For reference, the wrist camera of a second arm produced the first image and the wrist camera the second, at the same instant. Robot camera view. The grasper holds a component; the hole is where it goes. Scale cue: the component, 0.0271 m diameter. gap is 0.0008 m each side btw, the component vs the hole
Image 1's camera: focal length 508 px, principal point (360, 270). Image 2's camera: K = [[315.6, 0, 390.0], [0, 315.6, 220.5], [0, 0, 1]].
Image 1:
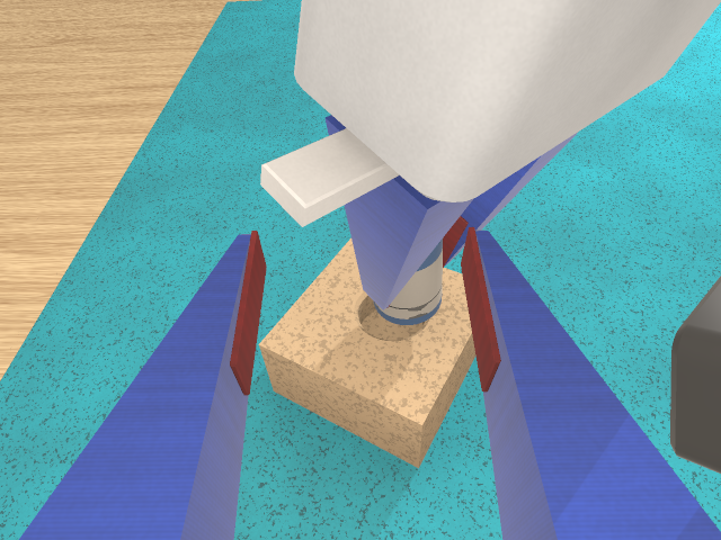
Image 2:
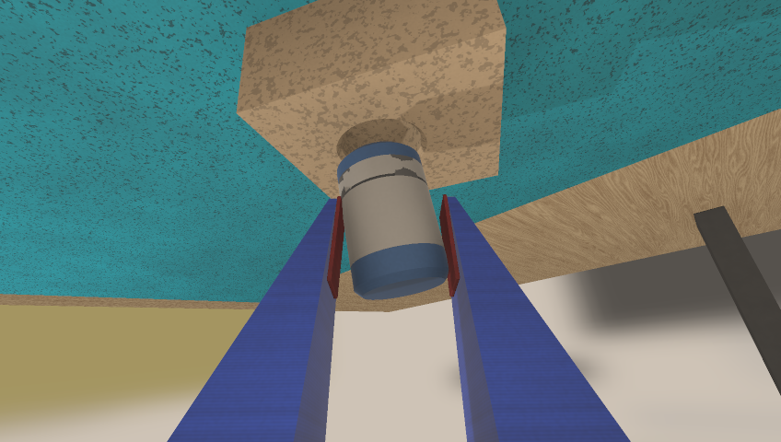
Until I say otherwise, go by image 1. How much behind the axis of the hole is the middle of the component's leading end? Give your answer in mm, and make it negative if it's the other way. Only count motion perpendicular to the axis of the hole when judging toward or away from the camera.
-3.0

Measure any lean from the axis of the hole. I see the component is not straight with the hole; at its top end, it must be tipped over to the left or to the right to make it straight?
It must be tipped to the right.

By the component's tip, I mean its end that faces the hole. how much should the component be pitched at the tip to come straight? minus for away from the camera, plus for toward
+5°

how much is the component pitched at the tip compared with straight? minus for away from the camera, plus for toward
-5°
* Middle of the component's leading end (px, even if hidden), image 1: (407, 299)
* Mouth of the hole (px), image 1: (392, 310)
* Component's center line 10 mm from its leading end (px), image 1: (406, 284)
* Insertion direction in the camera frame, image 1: [0.05, 0.70, 0.71]
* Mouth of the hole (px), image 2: (382, 149)
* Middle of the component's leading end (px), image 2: (378, 164)
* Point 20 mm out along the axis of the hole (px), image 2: (387, 199)
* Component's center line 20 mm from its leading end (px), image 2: (389, 219)
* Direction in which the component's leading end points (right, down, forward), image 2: [-0.19, -0.90, 0.38]
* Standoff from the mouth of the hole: 10.2 mm
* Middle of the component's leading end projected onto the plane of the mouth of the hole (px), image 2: (375, 138)
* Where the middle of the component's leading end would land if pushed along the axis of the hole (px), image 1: (407, 316)

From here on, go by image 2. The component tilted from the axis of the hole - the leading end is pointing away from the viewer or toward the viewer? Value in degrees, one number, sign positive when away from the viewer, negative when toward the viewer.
0

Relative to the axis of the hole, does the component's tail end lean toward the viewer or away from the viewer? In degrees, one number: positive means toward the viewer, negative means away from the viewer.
0
